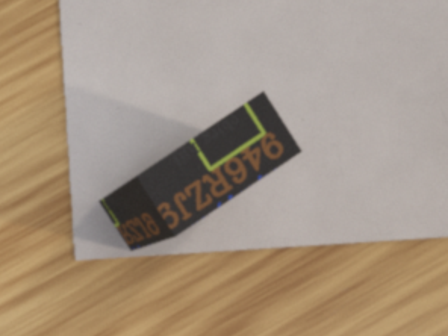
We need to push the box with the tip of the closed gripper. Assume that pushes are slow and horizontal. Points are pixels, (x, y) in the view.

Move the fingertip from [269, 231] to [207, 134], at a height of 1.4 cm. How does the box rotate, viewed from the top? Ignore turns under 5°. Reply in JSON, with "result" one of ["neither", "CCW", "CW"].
{"result": "CCW"}
